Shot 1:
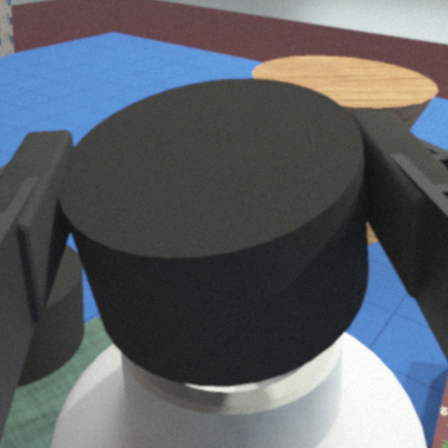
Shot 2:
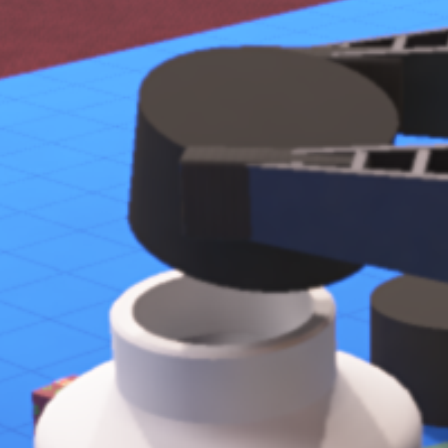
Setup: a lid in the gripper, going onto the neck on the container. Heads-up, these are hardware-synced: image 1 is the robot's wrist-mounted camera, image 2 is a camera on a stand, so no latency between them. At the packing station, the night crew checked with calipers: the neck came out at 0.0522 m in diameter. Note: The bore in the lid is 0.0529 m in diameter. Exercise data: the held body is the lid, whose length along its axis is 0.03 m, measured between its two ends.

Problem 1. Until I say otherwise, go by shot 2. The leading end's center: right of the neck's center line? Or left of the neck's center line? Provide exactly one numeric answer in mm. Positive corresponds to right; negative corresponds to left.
7.6
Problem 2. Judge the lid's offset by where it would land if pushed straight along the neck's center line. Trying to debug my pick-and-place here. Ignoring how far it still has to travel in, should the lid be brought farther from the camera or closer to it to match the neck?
Farther
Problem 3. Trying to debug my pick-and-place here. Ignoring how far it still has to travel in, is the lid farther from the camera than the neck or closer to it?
Closer
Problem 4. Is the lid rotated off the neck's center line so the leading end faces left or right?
left
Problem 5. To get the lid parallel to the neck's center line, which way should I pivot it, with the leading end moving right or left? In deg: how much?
right, 8.1 degrees
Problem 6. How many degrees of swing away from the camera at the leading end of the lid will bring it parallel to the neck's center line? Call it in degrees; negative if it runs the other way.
-8.4
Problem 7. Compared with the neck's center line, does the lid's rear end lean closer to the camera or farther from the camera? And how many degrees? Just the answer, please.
closer, 8.4 degrees
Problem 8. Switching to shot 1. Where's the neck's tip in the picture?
(229, 321)
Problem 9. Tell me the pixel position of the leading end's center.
(229, 266)
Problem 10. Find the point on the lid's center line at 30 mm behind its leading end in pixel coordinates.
(206, 150)
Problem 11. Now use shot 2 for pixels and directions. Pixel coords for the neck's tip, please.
(222, 306)
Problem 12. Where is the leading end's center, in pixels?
(253, 225)
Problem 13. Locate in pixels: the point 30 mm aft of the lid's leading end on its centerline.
(268, 106)
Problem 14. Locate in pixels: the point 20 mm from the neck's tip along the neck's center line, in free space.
(219, 225)
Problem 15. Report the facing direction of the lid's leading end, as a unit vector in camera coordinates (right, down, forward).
[-0.11, 0.78, 0.62]
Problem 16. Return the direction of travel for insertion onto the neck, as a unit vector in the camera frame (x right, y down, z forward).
[0.04, 0.86, 0.50]
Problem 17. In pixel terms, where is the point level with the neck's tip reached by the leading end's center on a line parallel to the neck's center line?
(256, 307)
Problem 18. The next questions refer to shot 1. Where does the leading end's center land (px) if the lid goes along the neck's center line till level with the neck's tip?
(233, 344)
